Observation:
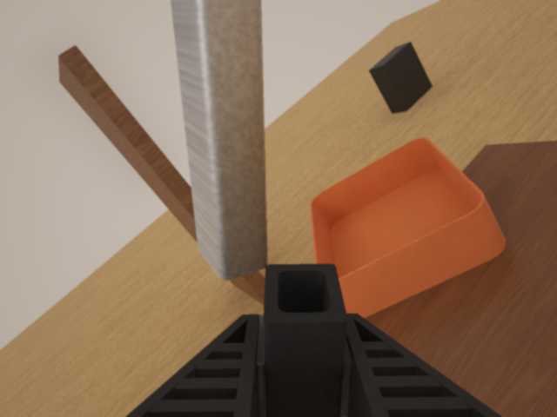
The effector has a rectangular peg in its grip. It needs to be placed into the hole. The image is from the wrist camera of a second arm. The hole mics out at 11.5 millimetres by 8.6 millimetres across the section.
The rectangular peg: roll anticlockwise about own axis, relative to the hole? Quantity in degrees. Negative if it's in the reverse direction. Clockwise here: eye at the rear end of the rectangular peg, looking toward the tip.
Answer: 29

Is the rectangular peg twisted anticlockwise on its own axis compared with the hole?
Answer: yes

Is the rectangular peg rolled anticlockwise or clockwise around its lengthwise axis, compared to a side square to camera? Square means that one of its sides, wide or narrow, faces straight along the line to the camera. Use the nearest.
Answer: anticlockwise

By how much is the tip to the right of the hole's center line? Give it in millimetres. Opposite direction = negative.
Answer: -10.7

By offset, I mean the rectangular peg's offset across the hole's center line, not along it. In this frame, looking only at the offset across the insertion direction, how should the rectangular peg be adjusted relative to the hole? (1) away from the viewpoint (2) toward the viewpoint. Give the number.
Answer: 1

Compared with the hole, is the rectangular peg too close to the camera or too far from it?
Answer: Too close

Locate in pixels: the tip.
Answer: (232, 257)

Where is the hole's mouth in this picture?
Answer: (302, 290)

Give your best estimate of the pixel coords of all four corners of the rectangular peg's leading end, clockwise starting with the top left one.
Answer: (196, 247), (240, 235), (271, 267), (221, 283)

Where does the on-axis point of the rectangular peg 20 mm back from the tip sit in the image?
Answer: (222, 116)

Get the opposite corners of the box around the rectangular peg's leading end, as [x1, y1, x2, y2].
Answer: [196, 235, 271, 283]

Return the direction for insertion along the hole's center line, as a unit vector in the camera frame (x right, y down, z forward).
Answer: [0.01, 0.90, 0.44]

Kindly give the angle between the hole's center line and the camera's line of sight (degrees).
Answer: 53

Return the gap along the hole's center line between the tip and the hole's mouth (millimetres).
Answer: 11.2

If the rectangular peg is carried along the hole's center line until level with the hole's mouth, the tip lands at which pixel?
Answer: (236, 319)
